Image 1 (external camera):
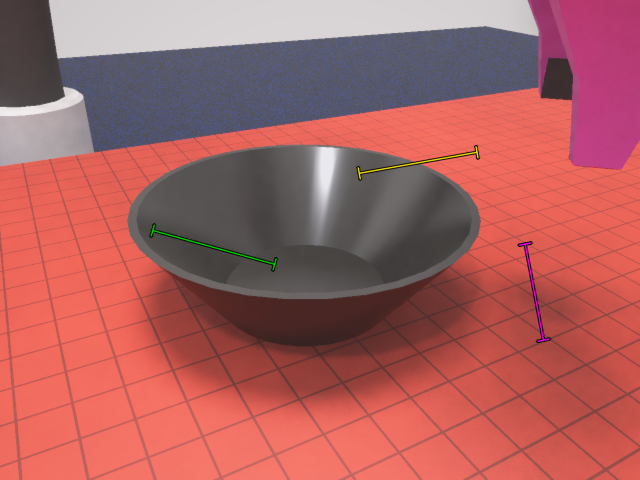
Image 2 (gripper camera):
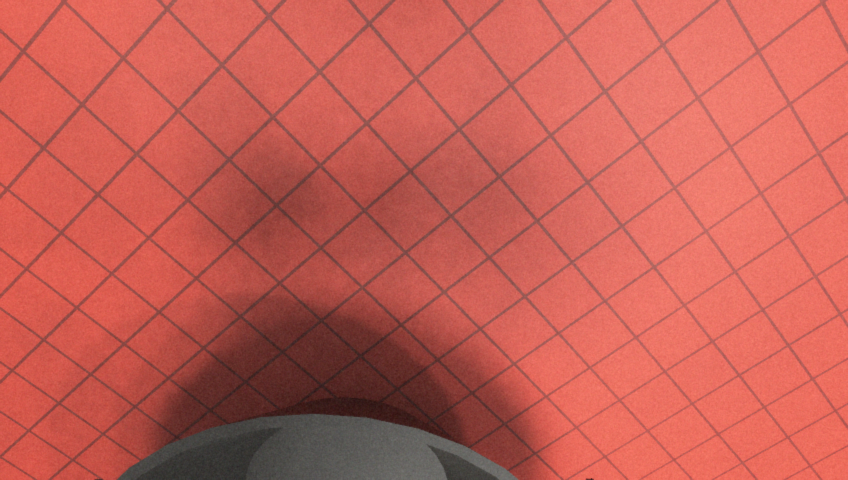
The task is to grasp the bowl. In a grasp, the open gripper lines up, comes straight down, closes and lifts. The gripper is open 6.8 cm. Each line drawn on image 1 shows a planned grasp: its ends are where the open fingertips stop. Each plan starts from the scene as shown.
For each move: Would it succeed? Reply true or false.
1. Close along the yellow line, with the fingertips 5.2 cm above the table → false
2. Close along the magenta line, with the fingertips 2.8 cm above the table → false
